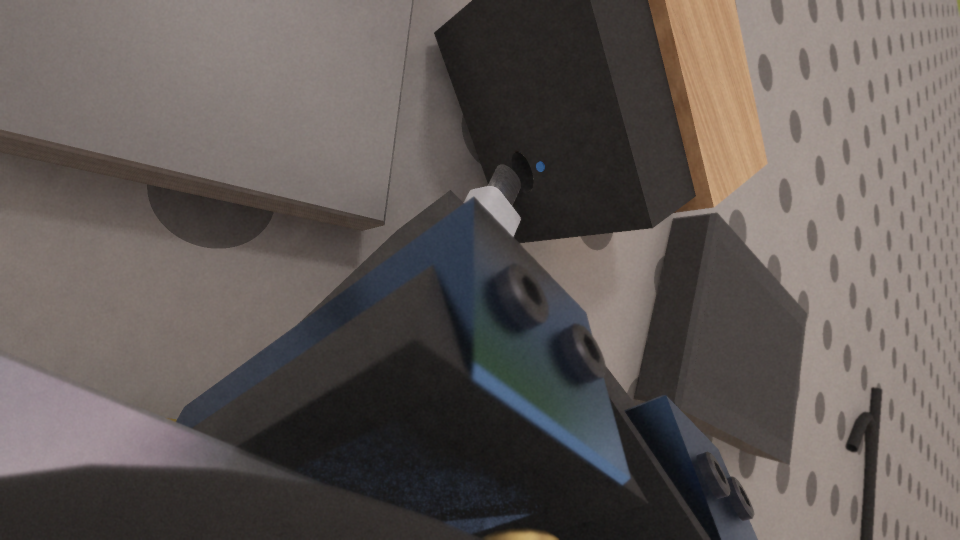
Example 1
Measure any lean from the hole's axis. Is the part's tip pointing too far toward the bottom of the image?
No
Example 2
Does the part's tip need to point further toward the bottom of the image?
Yes
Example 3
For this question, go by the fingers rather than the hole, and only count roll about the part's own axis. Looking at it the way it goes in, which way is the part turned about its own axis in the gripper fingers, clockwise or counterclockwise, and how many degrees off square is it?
6° clockwise
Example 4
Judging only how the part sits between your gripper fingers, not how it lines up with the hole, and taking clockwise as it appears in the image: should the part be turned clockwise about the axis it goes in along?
No
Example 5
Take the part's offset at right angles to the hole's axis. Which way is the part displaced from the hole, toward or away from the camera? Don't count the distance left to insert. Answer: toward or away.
away
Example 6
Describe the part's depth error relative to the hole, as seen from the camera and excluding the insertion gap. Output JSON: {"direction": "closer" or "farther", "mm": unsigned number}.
{"direction": "farther", "mm": 2}
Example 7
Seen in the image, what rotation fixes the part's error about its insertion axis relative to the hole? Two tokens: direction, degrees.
anticlockwise 6
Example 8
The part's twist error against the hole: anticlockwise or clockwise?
The twist error is clockwise.
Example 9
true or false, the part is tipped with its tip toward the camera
false
